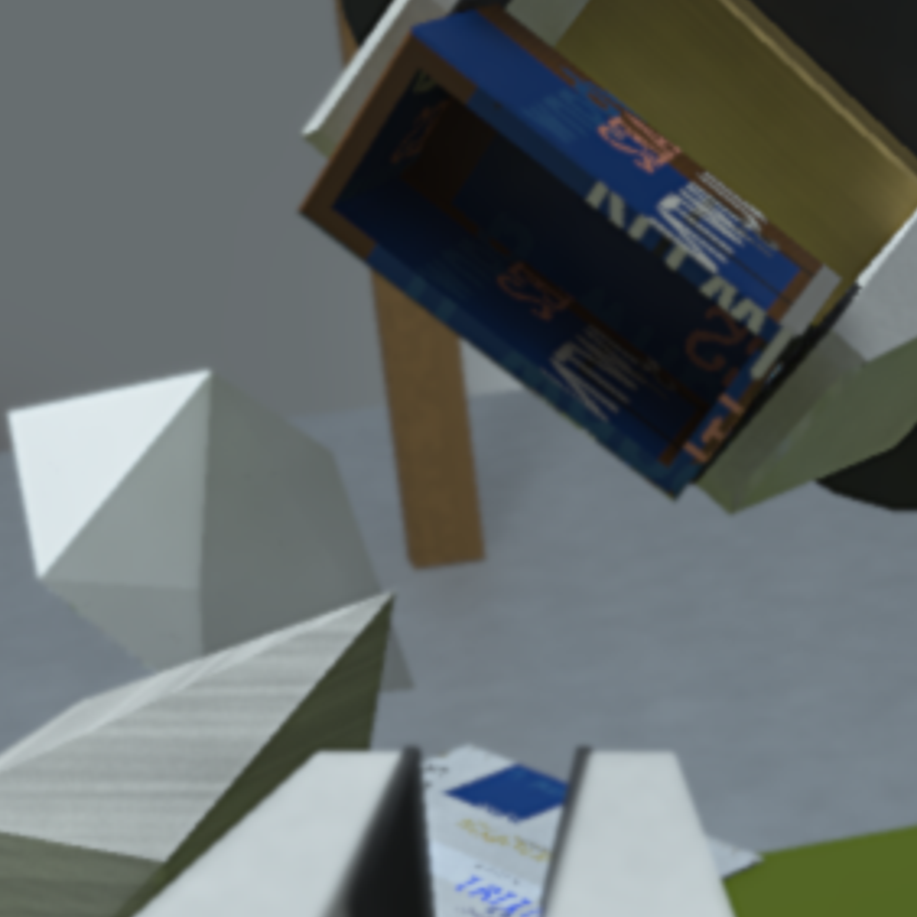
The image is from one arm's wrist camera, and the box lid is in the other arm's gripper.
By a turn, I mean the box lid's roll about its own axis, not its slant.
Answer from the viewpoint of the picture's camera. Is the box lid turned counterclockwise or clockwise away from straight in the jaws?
counterclockwise
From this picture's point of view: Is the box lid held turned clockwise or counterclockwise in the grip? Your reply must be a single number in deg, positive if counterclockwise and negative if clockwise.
4
